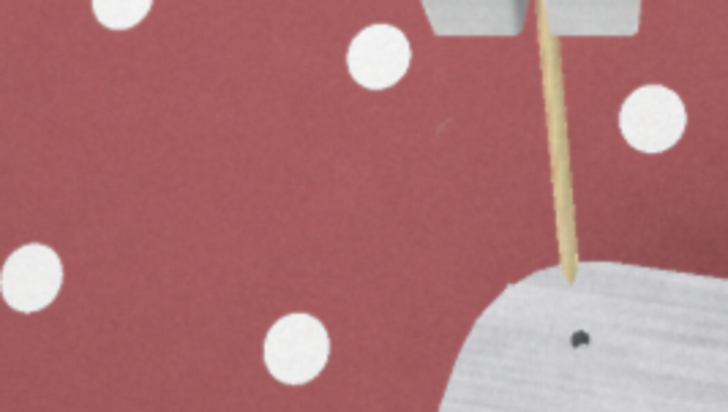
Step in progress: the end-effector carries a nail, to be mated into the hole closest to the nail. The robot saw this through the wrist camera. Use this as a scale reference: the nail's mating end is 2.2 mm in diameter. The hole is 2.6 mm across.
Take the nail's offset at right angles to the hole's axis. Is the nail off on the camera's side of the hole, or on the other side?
the other side
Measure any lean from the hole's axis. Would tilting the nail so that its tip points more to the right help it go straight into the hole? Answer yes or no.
yes
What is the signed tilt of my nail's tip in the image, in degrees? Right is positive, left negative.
-5°
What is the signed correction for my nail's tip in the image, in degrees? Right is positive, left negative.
5°
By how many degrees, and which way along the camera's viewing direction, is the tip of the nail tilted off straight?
8° toward the camera
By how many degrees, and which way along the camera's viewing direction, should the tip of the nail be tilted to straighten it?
8° away from the camera
